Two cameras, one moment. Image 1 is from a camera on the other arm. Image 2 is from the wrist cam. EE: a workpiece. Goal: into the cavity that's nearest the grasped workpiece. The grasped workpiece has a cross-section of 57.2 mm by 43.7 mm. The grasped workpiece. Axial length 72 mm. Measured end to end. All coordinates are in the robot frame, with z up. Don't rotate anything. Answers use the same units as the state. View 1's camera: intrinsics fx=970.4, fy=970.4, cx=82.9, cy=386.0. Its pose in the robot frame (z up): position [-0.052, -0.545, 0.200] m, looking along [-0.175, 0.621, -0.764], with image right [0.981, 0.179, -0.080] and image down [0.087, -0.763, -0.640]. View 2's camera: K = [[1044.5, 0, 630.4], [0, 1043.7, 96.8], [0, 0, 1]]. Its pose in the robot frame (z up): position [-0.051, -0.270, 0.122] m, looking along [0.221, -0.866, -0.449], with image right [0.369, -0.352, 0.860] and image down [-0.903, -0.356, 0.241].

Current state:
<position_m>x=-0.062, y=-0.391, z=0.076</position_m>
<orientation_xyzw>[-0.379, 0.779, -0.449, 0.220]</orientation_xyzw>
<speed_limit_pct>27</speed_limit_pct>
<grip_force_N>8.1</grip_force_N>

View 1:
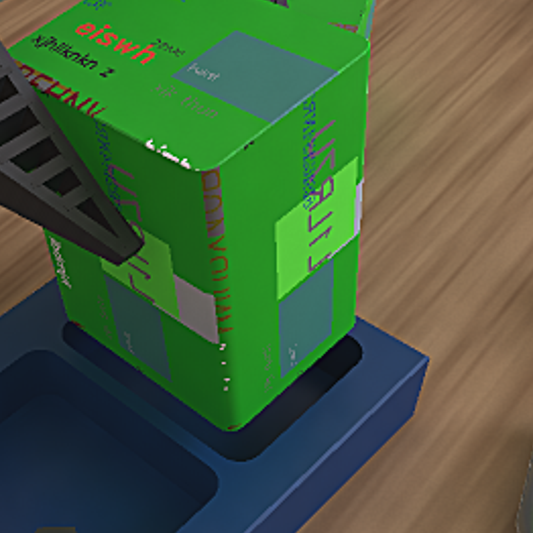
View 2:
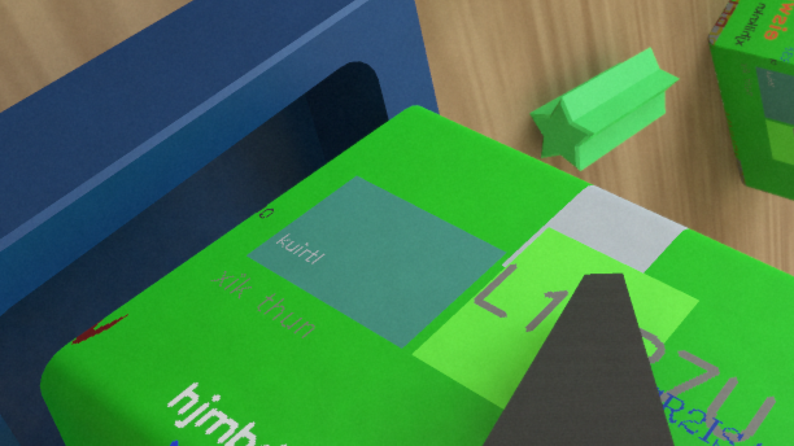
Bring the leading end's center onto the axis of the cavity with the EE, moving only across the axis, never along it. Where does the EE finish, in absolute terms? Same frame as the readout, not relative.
x=-0.061, y=-0.392, z=0.076

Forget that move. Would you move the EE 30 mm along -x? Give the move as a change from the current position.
x=-0.030, y=0.000, z=0.000
